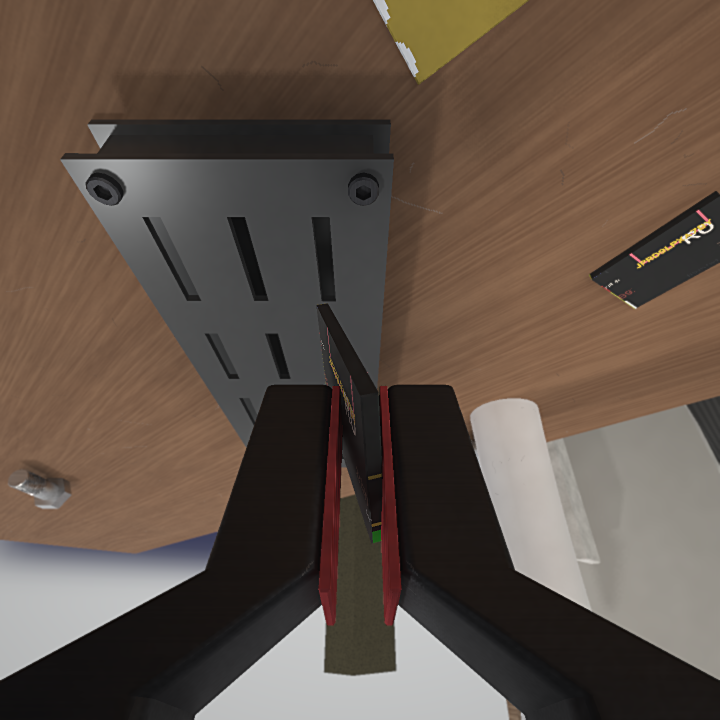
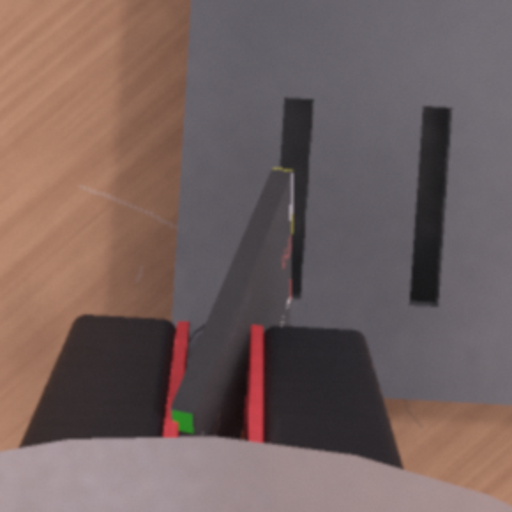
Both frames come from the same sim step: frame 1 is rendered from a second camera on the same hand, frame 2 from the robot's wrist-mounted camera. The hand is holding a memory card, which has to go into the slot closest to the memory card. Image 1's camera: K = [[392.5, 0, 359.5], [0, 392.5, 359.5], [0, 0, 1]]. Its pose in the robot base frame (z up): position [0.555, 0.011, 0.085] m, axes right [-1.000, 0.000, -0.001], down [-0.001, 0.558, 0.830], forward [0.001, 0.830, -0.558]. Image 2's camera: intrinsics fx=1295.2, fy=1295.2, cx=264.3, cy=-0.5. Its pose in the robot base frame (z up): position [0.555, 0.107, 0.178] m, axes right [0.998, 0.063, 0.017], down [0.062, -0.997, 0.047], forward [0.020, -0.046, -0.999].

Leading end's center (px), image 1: (328, 362)
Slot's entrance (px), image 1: (325, 264)
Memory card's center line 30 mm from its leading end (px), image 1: (370, 466)
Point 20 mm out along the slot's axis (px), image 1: (320, 331)
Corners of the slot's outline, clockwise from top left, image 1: (311, 217), (329, 217), (335, 301), (321, 301)
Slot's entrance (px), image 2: (292, 198)
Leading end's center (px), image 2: (282, 257)
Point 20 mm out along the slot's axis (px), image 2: (299, 234)
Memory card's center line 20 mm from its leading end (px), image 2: (227, 401)
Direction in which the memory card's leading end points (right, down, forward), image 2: [0.26, -0.50, 0.82]
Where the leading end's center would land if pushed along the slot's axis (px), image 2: (275, 202)
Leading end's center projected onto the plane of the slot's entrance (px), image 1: (334, 261)

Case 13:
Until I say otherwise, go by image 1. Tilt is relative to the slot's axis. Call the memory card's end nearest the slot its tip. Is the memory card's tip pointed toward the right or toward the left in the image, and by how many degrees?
Toward the left, 11°

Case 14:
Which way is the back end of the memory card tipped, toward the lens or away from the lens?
Toward the lens

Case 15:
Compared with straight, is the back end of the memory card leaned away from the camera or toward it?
Toward the camera

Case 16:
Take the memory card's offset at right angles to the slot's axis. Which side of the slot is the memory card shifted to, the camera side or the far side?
The camera side, 1 mm.

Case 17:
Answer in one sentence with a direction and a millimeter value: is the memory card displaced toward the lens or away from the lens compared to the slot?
It is displaced 1 mm toward the lens.

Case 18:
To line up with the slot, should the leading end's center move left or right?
Left

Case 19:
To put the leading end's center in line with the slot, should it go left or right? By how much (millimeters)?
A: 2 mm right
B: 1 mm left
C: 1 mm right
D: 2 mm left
D

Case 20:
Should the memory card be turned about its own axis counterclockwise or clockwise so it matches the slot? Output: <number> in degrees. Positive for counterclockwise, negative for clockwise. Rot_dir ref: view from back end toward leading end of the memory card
0

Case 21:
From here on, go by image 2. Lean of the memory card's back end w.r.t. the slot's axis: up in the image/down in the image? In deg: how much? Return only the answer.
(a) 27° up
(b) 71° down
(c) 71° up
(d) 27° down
d
